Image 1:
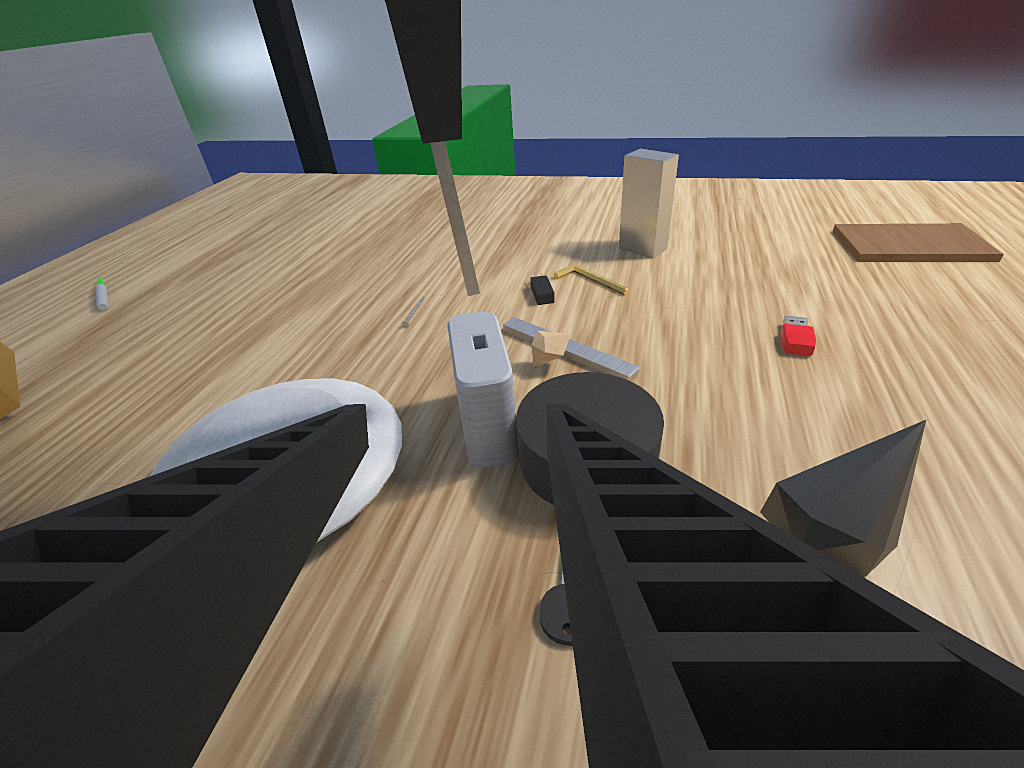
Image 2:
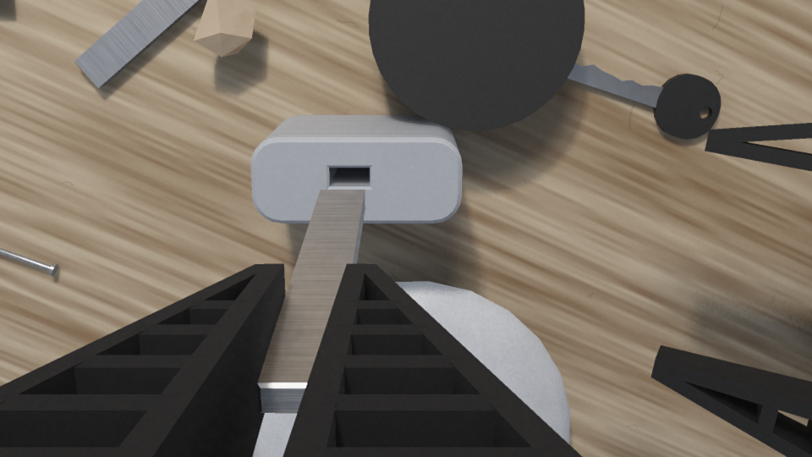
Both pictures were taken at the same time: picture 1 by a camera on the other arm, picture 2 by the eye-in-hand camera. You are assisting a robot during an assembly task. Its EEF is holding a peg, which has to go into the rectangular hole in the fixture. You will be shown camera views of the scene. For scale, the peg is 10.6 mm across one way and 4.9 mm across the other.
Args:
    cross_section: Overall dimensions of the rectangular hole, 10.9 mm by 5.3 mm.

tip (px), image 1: [472, 289]
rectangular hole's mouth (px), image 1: [479, 341]
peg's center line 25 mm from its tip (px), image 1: [459, 231]
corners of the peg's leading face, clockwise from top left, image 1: [467, 285], [476, 283], [478, 294], [469, 296]
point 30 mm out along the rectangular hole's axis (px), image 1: [471, 278]
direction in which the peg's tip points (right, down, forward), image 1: [0.16, 0.77, 0.61]
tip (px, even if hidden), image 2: [343, 198]
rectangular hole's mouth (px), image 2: [349, 177]
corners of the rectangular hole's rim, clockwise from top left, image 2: [328, 167], [369, 167], [370, 187], [329, 187]
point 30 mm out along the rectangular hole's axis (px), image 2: [341, 203]
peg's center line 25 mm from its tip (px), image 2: [334, 236]
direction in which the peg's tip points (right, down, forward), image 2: [0.01, -0.35, 0.94]
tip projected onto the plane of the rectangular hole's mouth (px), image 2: [349, 177]
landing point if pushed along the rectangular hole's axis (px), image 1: [479, 341]
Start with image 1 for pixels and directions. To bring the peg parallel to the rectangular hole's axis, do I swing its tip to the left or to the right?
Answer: left
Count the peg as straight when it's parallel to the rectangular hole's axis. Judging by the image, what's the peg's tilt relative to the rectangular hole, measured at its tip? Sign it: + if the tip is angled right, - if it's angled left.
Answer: 6°
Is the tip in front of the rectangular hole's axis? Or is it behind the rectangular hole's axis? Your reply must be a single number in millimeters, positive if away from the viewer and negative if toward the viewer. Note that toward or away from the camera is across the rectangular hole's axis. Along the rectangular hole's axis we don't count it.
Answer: -0.1
